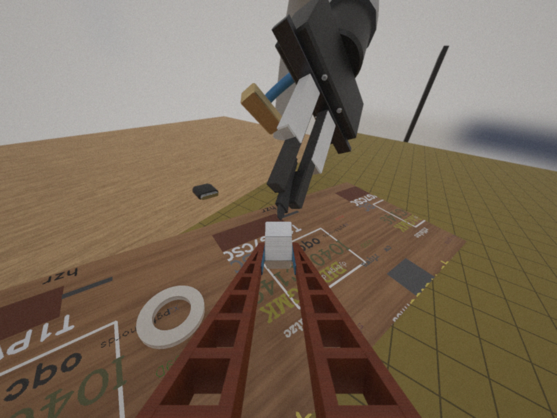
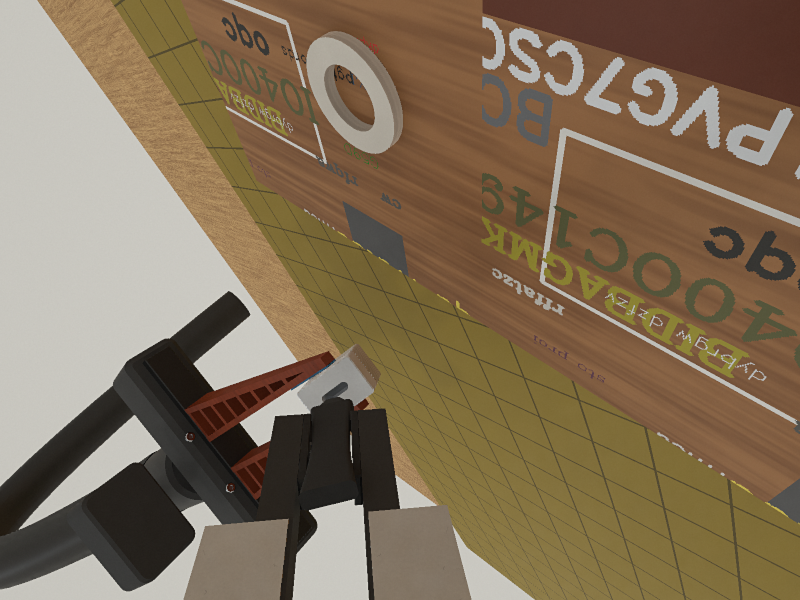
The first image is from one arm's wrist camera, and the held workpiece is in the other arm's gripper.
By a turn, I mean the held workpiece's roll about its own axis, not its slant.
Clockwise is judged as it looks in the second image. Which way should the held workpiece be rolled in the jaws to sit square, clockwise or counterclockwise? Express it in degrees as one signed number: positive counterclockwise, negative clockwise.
-10
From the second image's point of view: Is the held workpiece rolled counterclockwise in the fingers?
yes
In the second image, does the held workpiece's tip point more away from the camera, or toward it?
away
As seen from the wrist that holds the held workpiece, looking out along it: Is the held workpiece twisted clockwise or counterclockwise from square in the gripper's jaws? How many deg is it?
10° counterclockwise
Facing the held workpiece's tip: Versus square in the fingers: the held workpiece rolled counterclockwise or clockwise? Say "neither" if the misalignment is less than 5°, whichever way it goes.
clockwise
